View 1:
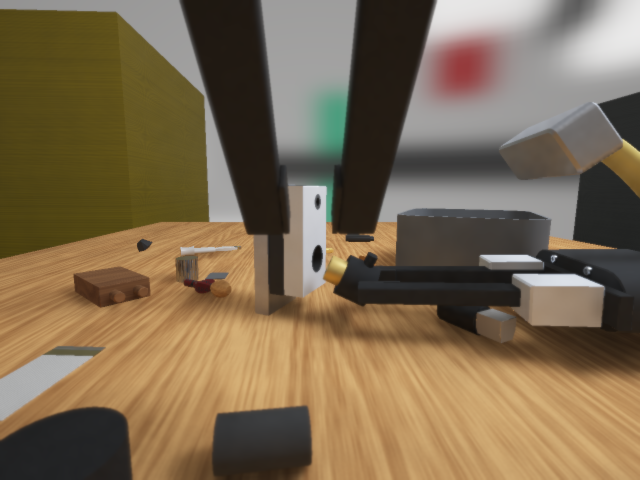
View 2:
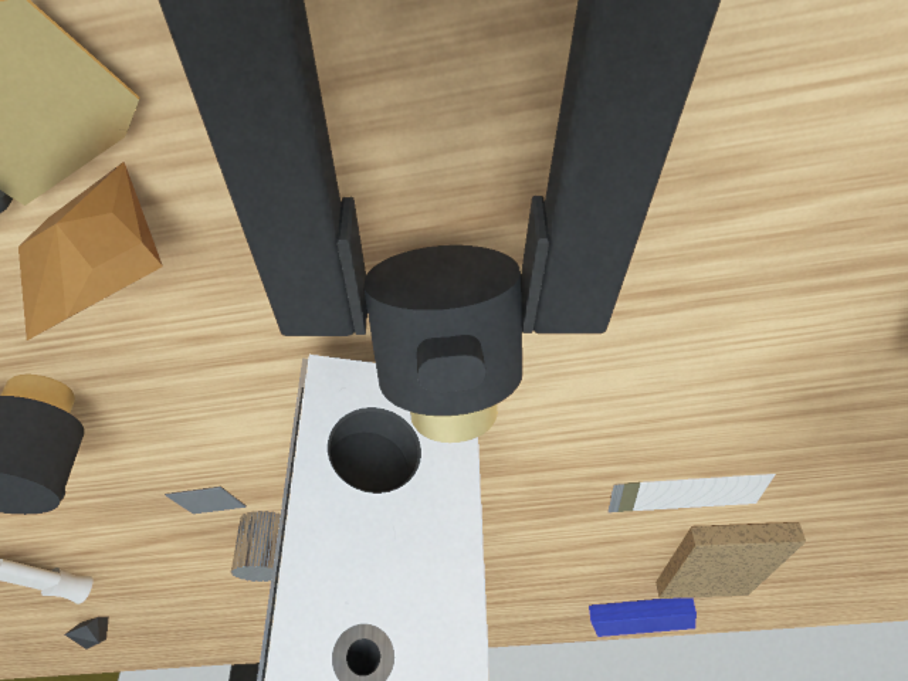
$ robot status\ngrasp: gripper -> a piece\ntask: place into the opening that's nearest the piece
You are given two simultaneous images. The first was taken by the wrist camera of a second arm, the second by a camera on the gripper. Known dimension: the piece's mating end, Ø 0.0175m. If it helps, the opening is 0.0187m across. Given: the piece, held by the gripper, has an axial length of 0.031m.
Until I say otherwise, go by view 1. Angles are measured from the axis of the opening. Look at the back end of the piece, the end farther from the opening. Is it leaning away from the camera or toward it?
Away

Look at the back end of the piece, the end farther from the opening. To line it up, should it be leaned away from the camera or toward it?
Toward it

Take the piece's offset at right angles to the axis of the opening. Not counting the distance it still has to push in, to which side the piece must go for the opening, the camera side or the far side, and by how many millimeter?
To the far side, 12.9 mm.
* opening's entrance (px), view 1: (317, 258)
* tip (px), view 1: (327, 267)
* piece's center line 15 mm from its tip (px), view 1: (348, 276)
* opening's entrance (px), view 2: (375, 448)
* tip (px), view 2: (454, 417)
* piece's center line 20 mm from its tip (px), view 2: (446, 330)
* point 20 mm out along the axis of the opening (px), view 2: (392, 400)
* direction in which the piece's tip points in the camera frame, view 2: [0.07, 0.87, 0.49]
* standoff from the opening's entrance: 13.3 mm
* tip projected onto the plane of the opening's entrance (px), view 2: (438, 446)
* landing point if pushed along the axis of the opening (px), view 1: (309, 265)
